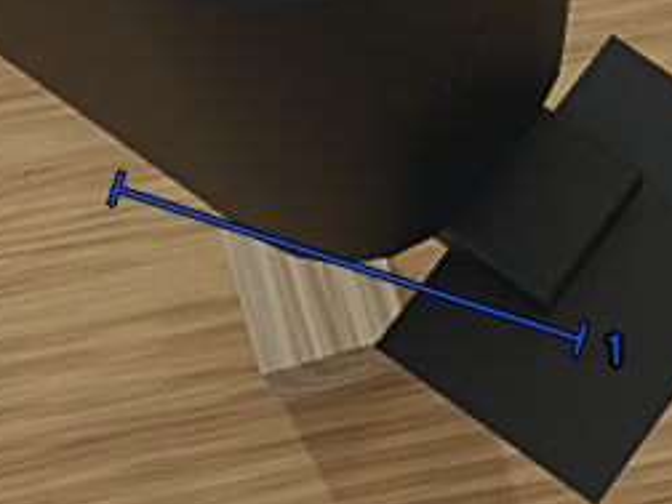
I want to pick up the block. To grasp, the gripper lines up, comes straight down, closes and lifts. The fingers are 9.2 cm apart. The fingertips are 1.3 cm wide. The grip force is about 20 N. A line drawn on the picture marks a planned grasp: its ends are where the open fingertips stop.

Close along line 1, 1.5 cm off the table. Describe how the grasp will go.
It's held firmly, and lifts cleanly.
